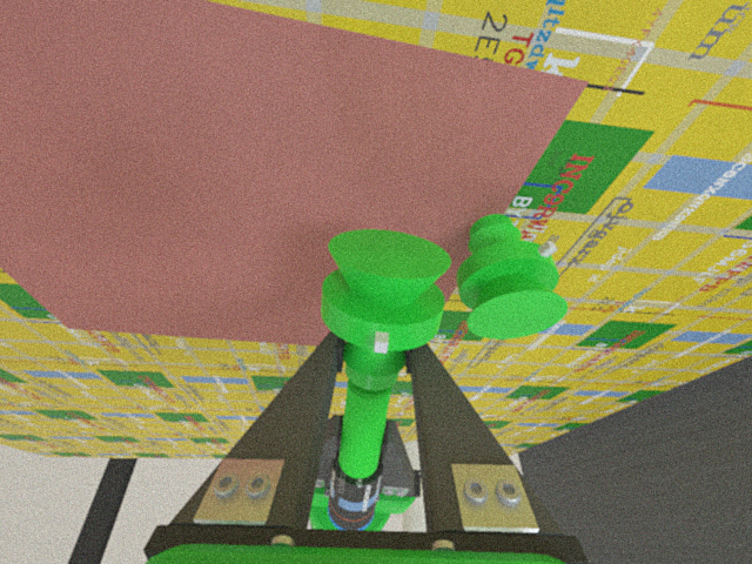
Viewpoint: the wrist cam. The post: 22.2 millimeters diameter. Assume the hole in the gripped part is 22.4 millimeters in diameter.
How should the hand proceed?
It's lined up and straight, so slide it straight on.
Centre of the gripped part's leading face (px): (371, 370)
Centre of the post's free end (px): (370, 380)
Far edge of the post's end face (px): (372, 367)
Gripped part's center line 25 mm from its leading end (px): (378, 328)
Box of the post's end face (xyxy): [350, 367, 389, 395]
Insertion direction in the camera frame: [-0.12, 0.88, 0.45]
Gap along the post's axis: 6.0 mm
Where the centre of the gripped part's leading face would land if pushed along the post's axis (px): (370, 380)
